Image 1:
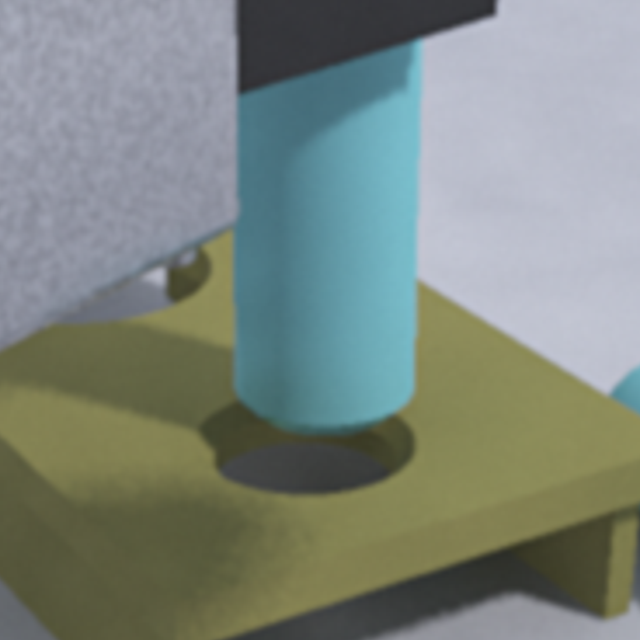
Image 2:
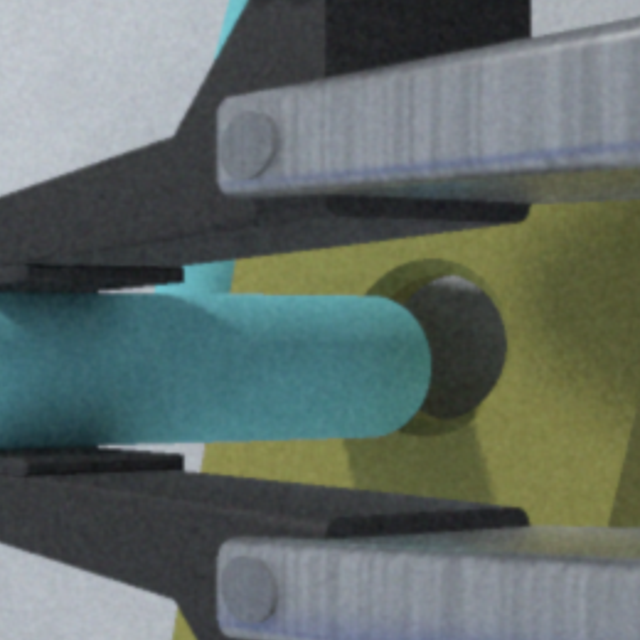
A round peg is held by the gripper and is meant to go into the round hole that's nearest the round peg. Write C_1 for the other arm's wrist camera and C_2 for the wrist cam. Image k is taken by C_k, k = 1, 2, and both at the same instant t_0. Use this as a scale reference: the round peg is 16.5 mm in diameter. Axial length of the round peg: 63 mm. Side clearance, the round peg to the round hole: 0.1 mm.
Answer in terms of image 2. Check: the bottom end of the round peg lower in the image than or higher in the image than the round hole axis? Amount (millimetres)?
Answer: 2.3 mm lower

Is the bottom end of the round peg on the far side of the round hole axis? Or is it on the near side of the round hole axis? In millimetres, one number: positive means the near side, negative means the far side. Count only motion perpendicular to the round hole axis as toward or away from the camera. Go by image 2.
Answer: -4.4

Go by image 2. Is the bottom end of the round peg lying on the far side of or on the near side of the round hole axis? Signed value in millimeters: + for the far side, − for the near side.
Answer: 4.4

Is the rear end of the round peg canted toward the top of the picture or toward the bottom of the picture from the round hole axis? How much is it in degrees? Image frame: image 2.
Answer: 1° down
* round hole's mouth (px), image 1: (305, 440)
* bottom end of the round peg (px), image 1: (324, 404)
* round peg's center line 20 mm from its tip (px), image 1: (326, 203)
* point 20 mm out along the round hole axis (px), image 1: (308, 238)
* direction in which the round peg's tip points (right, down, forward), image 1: [-0.03, 0.90, 0.43]
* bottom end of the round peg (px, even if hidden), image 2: (378, 366)
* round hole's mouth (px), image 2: (422, 347)
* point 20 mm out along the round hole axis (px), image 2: (283, 345)
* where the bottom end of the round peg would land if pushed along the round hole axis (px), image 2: (388, 366)
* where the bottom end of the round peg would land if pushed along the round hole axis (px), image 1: (324, 418)
